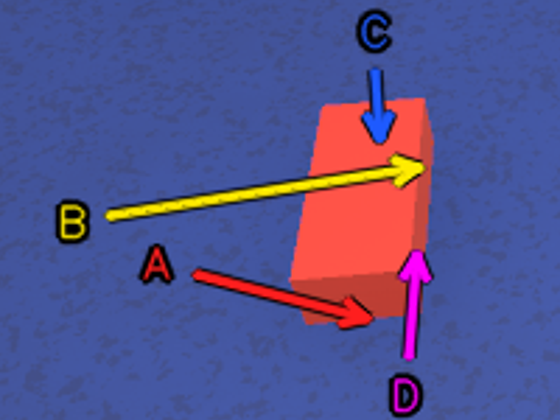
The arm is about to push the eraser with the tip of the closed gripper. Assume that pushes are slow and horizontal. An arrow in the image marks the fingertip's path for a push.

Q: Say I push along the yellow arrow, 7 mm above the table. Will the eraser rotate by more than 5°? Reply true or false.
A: true
